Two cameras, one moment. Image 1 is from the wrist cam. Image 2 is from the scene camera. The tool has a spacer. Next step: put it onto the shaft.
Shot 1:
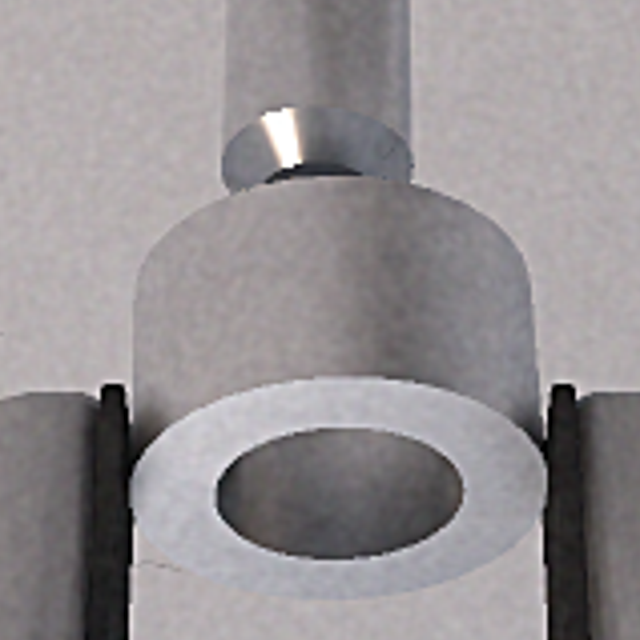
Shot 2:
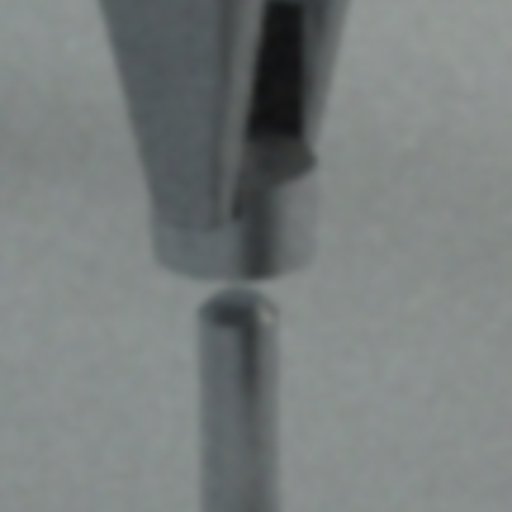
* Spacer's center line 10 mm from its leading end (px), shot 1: [338, 460]
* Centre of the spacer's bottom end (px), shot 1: [332, 297]
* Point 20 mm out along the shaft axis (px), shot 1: [315, 526]
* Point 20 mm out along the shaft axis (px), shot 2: [236, 142]
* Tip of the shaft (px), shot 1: [317, 198]
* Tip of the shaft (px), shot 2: [238, 296]
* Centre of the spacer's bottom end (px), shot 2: [233, 251]
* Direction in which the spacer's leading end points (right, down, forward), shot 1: [-0.03, -0.83, 0.56]
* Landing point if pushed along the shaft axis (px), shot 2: [234, 298]
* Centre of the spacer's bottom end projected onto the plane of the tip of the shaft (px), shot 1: [332, 201]
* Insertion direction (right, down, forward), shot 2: [0.03, 0.95, 0.30]

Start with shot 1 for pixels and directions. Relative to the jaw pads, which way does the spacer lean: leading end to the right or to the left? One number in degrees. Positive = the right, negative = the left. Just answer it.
-1.7
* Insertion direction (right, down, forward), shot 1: [0.00, -0.84, 0.54]

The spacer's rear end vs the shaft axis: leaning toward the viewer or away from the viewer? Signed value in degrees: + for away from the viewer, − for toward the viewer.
-1.0
